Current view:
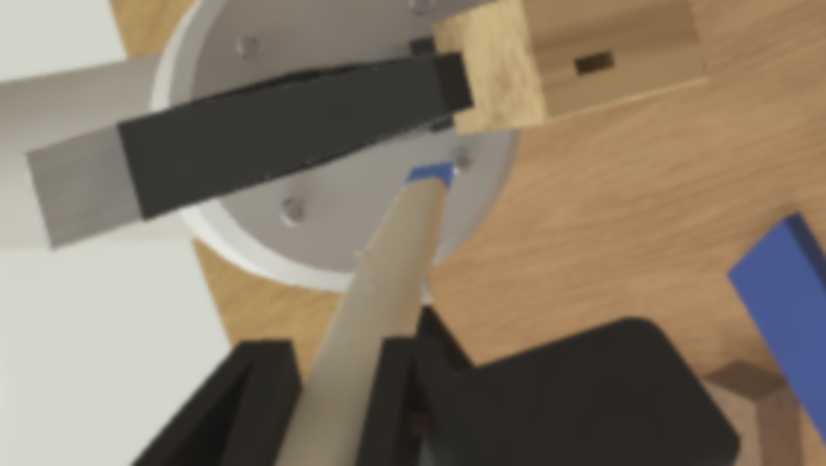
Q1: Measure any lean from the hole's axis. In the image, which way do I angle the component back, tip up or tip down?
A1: Tip down

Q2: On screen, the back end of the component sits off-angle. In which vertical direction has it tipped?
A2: Down

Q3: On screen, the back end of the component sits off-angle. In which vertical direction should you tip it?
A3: Up

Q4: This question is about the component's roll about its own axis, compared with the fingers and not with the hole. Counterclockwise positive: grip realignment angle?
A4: -9°

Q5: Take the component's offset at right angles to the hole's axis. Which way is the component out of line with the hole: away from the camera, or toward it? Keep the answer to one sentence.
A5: It is out of line toward the camera.

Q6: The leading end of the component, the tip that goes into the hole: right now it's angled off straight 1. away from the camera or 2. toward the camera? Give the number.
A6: 1

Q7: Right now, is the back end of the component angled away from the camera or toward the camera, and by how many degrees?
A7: Toward the camera, 30 degrees

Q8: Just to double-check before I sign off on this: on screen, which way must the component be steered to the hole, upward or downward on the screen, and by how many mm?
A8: Upward, 9 mm
